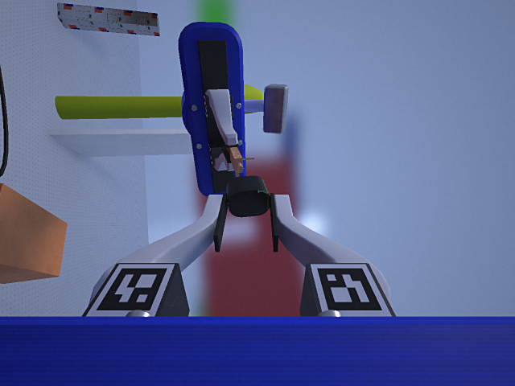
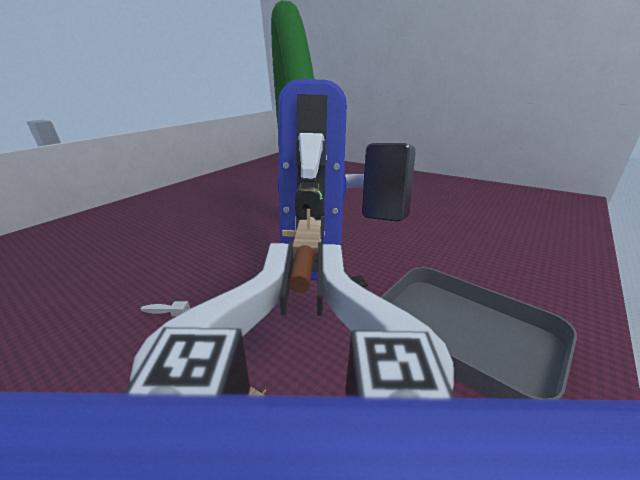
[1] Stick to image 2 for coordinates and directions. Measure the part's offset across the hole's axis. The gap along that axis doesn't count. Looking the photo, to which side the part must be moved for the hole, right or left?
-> Left
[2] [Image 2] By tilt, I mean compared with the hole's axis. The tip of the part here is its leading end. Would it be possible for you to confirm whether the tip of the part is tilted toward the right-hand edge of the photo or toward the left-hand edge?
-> It is tilted toward the right-hand edge.
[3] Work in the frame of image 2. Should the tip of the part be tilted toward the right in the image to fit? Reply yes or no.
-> no
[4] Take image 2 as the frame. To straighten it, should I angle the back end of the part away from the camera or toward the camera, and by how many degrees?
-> Toward the camera, 4 degrees
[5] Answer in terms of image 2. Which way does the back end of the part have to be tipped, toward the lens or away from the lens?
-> Toward the lens
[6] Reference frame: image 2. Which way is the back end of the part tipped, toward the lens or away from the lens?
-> Away from the lens
